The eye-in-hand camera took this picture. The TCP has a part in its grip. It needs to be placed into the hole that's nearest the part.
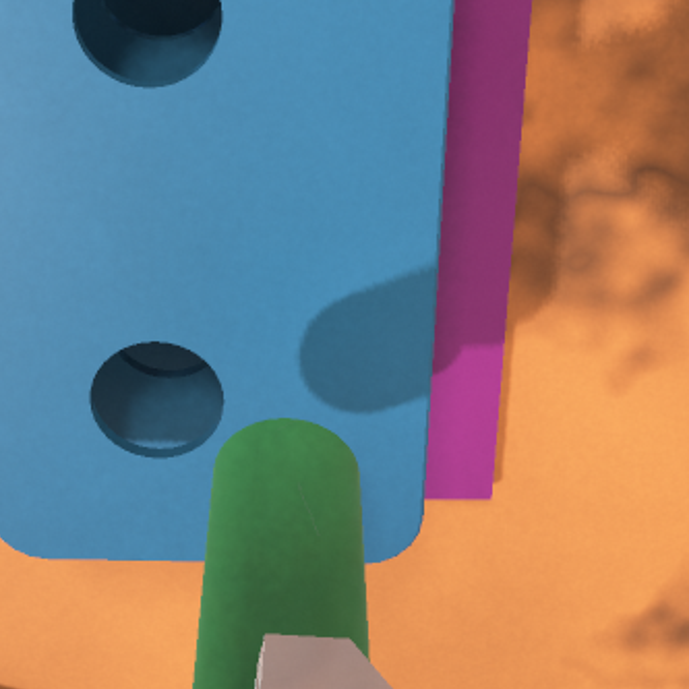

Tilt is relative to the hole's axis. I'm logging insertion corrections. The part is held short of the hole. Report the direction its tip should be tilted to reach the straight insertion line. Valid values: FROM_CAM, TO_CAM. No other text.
FROM_CAM
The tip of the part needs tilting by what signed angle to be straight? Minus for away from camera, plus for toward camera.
-7°
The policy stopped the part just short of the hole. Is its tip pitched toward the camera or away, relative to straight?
Its tip is pitched toward the camera.
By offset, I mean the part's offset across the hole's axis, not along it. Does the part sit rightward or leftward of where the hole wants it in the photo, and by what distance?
Rightward, 13.3 mm
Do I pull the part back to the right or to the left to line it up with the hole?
left
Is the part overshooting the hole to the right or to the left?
right
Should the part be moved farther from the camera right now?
Yes
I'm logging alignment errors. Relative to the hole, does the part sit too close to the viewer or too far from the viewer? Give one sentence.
It sits too close to the viewer.
